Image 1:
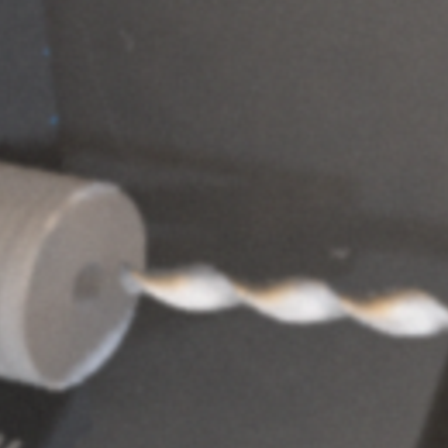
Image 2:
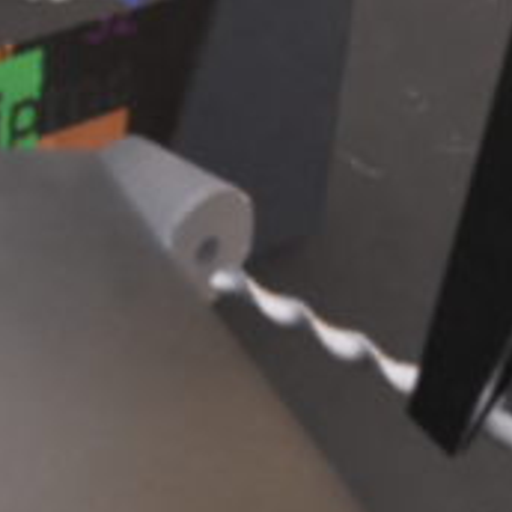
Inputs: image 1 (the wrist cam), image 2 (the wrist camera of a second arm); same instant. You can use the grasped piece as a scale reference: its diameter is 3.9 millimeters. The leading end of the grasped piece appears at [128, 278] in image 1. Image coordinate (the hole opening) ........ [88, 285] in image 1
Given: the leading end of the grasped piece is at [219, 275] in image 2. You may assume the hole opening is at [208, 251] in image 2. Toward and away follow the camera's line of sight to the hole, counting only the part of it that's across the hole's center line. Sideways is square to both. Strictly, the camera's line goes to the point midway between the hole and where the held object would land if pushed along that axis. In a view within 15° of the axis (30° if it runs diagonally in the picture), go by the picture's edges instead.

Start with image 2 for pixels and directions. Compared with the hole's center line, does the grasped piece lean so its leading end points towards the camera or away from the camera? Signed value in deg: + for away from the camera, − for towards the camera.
-4.3
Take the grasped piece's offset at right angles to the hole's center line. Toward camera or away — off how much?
1.4 mm away from the camera.
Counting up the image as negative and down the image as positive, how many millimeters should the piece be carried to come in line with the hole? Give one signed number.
-1.9 mm
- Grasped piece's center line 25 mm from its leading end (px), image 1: [388, 308]
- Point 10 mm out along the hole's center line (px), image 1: [188, 306]
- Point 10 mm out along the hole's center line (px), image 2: [264, 284]
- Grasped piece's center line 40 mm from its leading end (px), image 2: [482, 418]
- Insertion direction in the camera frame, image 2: [-0.68, -0.36, 0.64]
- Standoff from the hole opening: 2.5 mm
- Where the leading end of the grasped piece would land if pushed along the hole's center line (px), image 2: [206, 266]
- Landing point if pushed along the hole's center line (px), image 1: [104, 272]
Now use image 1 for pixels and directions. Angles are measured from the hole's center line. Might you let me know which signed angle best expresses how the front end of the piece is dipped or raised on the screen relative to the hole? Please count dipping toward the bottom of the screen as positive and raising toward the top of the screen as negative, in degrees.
+4.3°
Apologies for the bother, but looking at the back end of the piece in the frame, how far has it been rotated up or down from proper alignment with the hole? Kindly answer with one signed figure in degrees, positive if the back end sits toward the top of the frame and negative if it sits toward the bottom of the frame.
+4.3°
